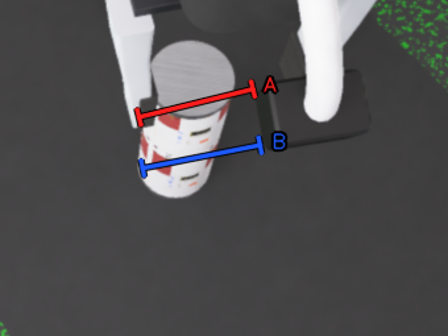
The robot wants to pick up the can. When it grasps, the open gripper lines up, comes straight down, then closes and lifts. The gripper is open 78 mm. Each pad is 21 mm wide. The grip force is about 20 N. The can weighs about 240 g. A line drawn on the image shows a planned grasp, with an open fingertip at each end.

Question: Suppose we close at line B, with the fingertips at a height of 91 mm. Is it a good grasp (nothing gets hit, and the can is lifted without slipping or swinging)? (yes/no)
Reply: no
